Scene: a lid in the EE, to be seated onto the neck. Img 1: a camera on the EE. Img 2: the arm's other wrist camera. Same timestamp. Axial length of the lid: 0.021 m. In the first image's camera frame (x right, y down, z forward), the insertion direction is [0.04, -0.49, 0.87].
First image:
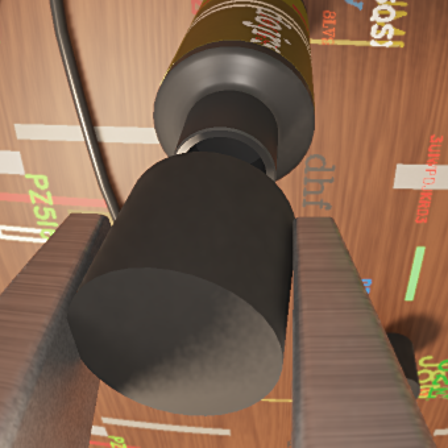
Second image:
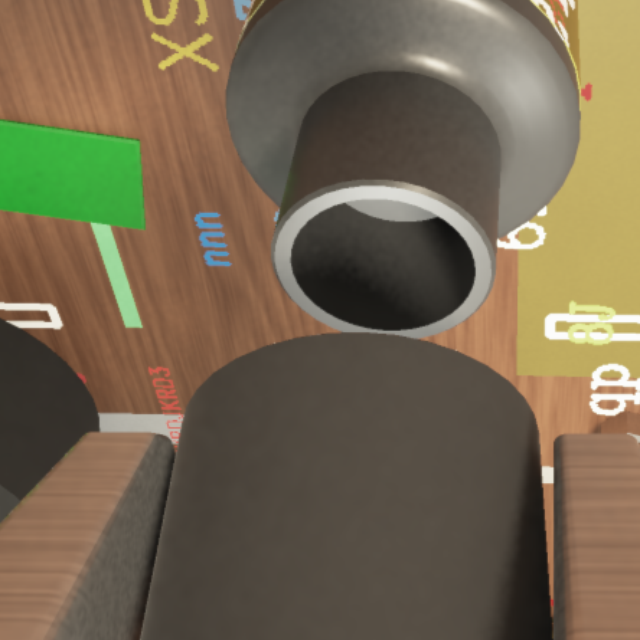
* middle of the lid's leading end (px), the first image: (210, 225)
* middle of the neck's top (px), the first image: (223, 174)
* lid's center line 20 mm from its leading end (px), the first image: (174, 341)
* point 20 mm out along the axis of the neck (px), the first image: (205, 266)
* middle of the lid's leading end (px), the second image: (363, 441)
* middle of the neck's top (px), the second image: (383, 268)
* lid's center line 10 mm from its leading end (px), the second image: (354, 590)
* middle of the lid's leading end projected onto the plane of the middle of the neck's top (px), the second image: (385, 282)
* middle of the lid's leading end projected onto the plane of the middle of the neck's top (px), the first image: (222, 166)
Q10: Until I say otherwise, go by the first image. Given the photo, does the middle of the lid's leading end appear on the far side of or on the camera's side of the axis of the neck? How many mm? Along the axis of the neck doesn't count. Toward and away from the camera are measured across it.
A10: camera's side, 1 mm
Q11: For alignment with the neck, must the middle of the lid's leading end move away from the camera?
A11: yes
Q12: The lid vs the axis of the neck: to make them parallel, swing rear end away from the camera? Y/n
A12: yes
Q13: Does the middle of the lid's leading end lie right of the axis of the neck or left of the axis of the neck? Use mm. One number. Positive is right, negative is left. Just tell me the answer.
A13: 0
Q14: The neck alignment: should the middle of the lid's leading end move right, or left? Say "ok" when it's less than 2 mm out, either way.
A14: ok
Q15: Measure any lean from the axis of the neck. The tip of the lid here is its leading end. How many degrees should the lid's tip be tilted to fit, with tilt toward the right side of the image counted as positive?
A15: -4°
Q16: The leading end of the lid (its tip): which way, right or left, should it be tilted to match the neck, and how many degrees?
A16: Left, 4°
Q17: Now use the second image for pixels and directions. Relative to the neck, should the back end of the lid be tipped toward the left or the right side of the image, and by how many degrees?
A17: Toward the left side, 4 degrees
